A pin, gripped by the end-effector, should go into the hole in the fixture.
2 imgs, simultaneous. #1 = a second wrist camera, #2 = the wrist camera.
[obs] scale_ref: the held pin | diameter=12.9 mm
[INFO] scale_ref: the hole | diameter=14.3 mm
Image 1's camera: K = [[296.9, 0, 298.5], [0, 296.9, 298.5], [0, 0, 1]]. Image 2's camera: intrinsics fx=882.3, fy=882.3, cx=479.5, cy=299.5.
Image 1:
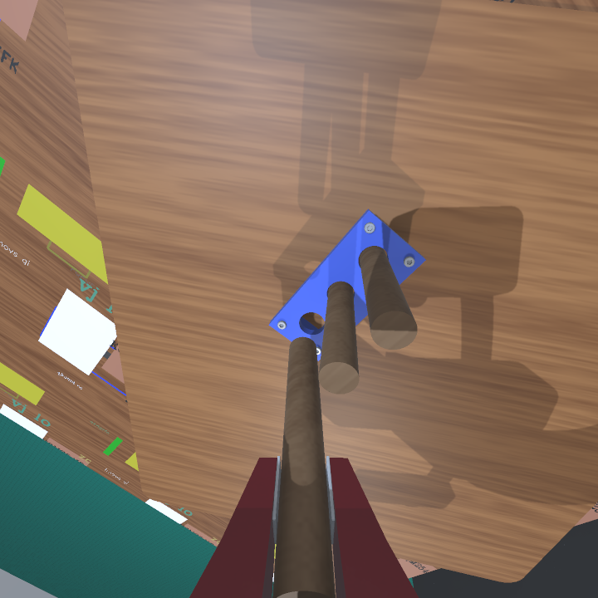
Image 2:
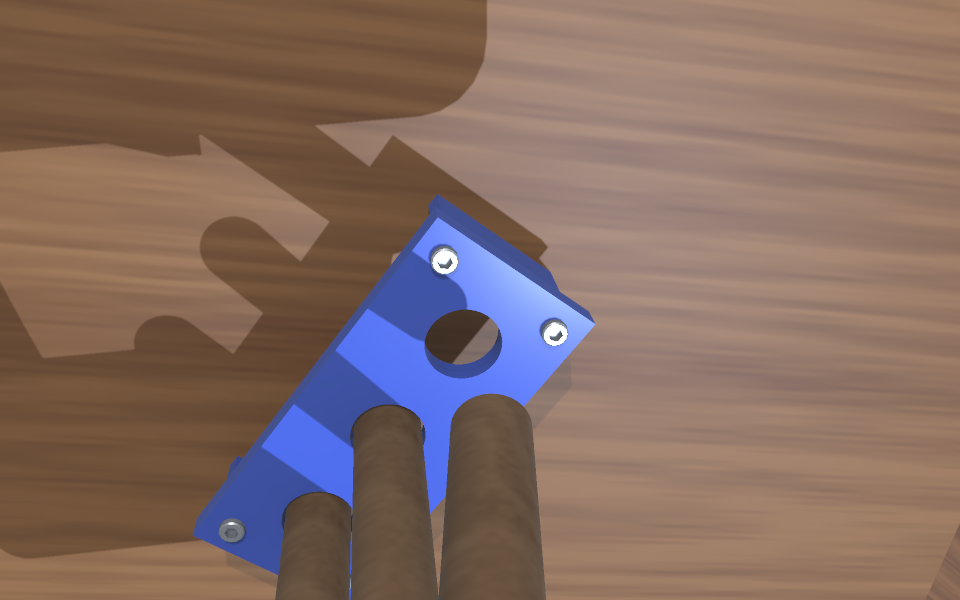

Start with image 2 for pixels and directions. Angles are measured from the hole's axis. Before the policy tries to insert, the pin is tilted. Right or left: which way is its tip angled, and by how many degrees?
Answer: Right, 7 degrees

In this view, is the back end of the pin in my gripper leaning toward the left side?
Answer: Yes

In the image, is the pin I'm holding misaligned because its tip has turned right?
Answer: Yes

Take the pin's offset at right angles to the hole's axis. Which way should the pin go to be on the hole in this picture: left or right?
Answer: left

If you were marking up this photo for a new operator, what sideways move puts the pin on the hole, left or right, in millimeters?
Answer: Left, 1.6 mm

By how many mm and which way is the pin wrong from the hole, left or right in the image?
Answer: 1.6 mm right

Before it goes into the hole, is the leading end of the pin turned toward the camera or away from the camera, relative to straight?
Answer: away

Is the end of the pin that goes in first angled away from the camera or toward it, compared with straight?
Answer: away

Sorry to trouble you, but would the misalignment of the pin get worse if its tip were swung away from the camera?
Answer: Yes

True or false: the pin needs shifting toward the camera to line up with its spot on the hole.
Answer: True
